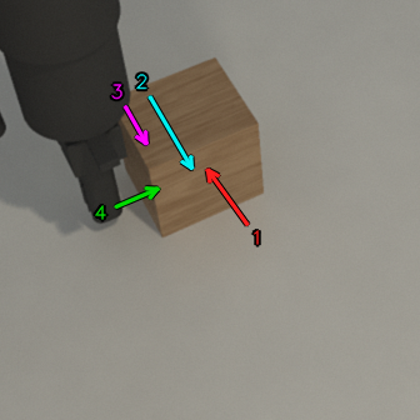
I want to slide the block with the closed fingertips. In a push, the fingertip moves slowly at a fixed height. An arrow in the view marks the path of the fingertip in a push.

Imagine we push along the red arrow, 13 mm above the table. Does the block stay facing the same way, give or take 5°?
No.

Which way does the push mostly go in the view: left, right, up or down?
up

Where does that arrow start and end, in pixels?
From (247, 224) to (208, 170)
